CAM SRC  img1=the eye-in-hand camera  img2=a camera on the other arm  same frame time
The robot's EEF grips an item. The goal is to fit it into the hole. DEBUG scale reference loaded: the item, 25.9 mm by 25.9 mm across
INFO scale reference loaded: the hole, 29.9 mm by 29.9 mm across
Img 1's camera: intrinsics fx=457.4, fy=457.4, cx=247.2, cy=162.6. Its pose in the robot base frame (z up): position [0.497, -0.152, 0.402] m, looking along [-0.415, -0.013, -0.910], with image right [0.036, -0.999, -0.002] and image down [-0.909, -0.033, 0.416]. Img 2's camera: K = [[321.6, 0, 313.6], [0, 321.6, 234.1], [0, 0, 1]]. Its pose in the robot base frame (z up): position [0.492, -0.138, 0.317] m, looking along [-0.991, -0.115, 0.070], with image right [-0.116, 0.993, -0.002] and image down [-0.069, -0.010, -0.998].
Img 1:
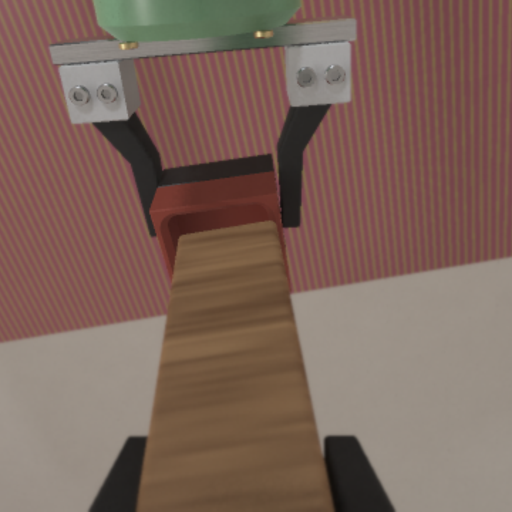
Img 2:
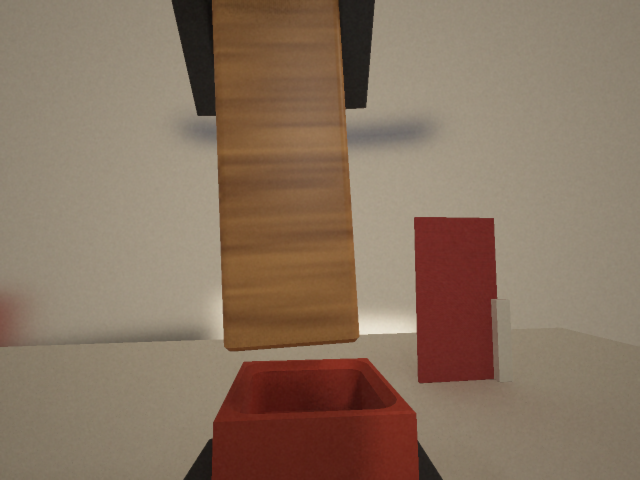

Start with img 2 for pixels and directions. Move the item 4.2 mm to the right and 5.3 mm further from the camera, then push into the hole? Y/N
No. Swing the item's tail end 2.8° to the right and 2.3° further from the camera, pivoting on its tip. Then make that move, and push it straight in.
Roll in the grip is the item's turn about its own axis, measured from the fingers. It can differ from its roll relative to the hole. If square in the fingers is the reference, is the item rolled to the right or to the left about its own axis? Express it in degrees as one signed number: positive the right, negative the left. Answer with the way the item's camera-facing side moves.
+9.5
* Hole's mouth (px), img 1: (224, 254)
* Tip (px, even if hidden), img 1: (234, 265)
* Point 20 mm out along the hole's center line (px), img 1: (221, 302)
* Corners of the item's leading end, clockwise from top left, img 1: (181, 236), (272, 221), (283, 293), (199, 306)
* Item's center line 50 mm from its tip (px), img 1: (241, 442)
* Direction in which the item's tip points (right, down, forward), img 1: [-0.05, -0.41, 0.91]
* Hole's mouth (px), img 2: (310, 380)
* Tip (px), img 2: (292, 332)
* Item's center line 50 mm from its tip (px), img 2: (281, 117)
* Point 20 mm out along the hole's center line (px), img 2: (310, 295)
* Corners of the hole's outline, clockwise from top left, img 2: (253, 364), (358, 361), (391, 404), (236, 410)
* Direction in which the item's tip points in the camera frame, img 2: [0.05, 1.00, -0.07]
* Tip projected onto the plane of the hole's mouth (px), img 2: (292, 389)
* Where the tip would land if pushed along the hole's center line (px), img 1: (235, 238)
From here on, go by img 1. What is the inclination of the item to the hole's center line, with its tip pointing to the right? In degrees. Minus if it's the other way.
-2.4
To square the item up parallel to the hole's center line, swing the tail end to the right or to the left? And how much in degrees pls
Left, 2.4°
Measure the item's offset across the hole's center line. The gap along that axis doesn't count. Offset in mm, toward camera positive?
6.0 mm
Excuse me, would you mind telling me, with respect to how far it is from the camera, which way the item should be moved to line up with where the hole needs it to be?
Farther from the camera
